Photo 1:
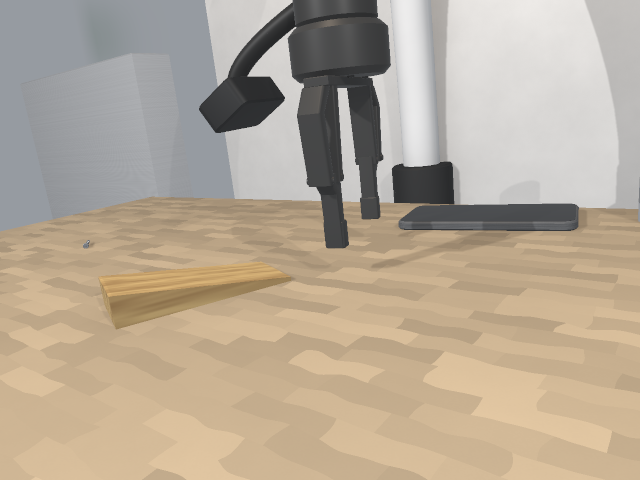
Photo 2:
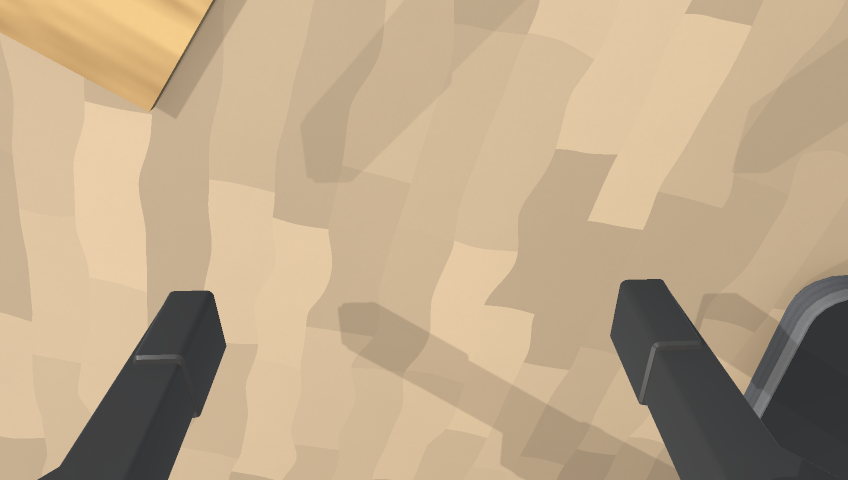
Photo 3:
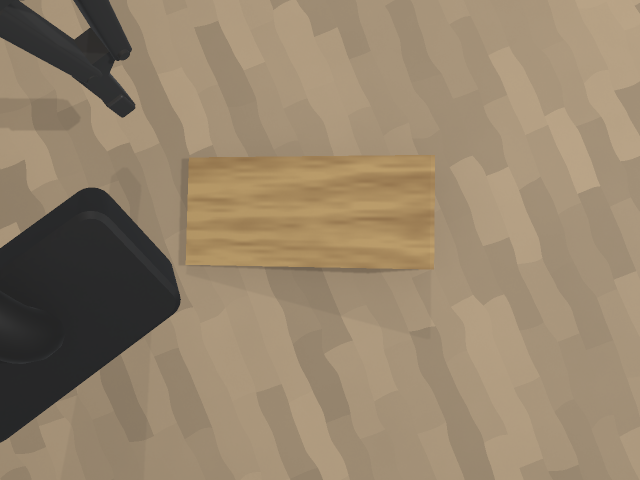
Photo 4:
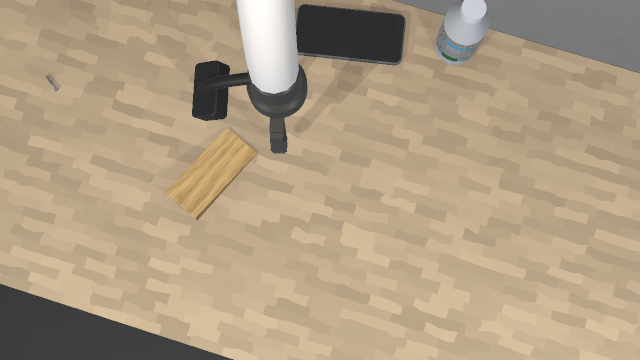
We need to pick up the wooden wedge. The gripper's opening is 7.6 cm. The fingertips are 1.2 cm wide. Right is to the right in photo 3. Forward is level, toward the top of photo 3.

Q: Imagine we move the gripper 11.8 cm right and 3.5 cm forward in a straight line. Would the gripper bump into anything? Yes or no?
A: No
